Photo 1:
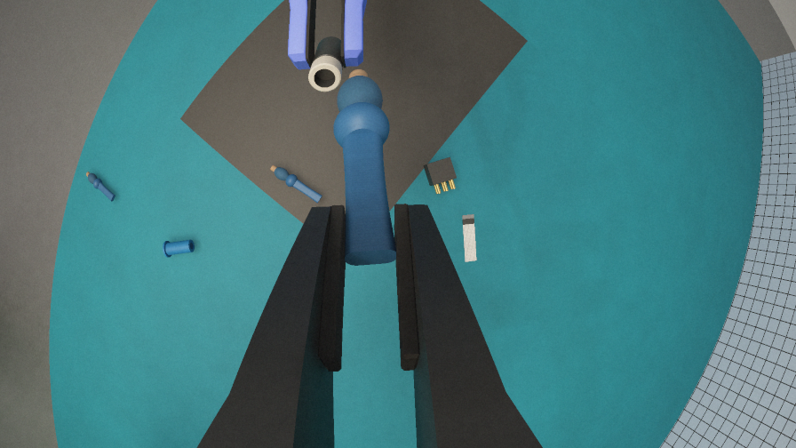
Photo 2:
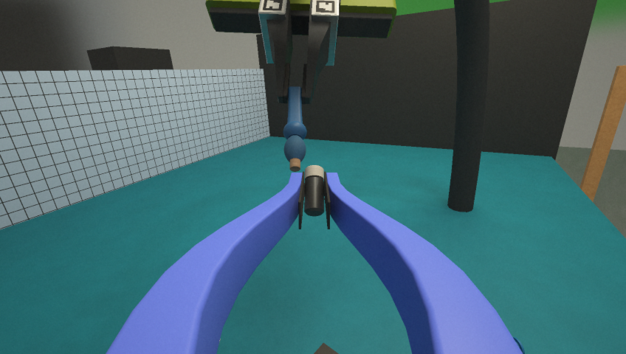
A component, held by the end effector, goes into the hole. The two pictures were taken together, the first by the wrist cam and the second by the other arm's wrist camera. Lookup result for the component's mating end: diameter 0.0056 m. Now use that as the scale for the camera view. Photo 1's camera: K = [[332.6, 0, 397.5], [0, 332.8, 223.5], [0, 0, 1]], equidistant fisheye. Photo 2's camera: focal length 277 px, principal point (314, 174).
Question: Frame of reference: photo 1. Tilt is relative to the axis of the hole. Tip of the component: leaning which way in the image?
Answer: Left
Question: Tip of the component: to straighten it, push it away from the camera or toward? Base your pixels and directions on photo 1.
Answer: Away
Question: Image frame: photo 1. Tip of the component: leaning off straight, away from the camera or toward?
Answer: Toward
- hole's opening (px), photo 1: (324, 78)
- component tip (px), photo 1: (358, 77)
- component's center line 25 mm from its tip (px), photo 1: (361, 129)
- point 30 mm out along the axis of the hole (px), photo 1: (312, 140)
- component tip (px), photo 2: (295, 169)
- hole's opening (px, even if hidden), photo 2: (314, 169)
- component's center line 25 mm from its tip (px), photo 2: (295, 131)
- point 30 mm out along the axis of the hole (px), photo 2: (314, 123)
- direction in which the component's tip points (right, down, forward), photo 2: [0.04, 0.86, -0.52]
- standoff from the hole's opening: 0.3 mm
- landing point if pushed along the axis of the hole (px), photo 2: (295, 169)
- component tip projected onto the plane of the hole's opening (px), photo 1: (358, 76)
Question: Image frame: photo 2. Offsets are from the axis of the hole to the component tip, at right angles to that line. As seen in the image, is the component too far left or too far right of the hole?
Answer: Too far left
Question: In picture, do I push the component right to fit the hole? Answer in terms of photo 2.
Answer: Yes
